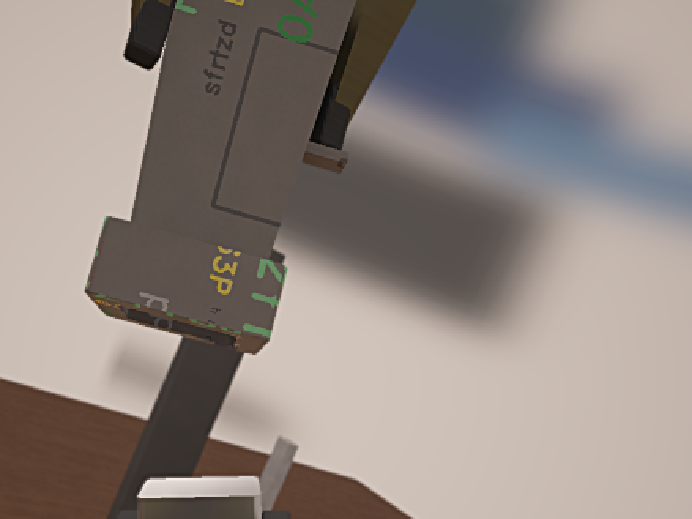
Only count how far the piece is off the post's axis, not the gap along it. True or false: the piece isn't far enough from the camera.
False
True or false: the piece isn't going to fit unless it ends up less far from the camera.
True
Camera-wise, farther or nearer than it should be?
Farther
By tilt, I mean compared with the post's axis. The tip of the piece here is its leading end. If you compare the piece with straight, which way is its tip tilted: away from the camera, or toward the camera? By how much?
Toward the camera, 7 degrees
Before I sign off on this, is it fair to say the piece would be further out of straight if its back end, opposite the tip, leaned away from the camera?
Yes
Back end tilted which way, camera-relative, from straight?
Away from the camera.
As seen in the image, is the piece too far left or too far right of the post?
Too far left
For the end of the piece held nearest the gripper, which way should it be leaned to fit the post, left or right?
left
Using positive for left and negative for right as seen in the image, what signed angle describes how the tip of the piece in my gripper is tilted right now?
16°
